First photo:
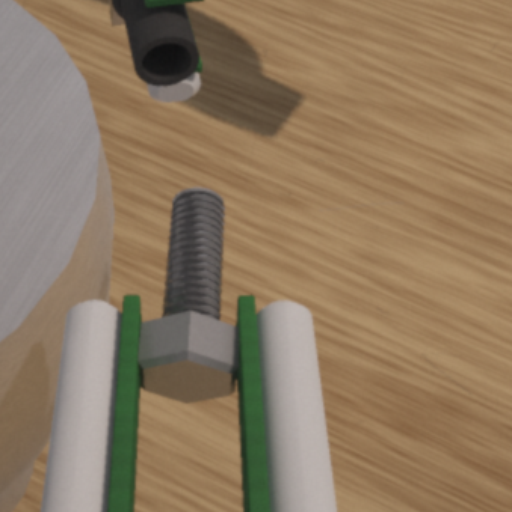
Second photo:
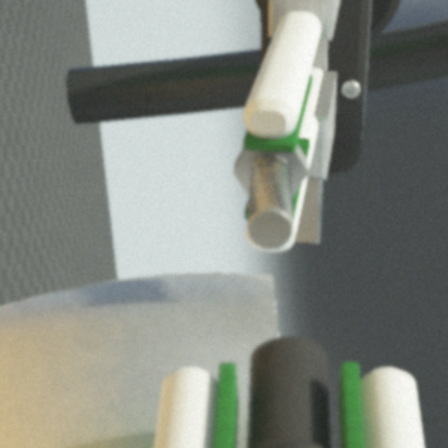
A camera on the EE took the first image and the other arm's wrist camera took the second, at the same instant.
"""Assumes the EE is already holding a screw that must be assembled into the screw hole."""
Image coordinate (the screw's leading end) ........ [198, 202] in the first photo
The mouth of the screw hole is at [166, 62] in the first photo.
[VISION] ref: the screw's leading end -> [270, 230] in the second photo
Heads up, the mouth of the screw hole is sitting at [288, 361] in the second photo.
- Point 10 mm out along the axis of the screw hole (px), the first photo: [177, 104]
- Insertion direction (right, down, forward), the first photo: [-0.18, -0.75, 0.63]
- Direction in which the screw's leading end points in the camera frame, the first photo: [0.06, -0.77, 0.63]
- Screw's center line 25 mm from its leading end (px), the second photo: [271, 167]
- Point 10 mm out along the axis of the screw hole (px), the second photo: [288, 309]
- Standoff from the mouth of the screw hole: 28 mm
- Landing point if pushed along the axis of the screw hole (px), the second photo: [267, 361]
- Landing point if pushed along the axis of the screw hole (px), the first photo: [167, 75]
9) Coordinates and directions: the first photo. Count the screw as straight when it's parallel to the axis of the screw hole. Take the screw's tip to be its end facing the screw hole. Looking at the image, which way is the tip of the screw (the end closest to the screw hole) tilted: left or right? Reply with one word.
right
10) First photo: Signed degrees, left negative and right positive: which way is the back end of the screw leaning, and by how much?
-14°
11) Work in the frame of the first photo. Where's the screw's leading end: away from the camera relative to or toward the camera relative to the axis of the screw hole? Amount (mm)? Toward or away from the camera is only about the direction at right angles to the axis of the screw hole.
Away, 3 mm
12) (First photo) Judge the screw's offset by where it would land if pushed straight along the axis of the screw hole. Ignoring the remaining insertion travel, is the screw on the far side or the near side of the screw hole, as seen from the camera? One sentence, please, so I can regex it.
It is on the far side.
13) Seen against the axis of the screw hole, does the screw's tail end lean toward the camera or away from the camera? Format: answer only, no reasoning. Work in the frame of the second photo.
Away
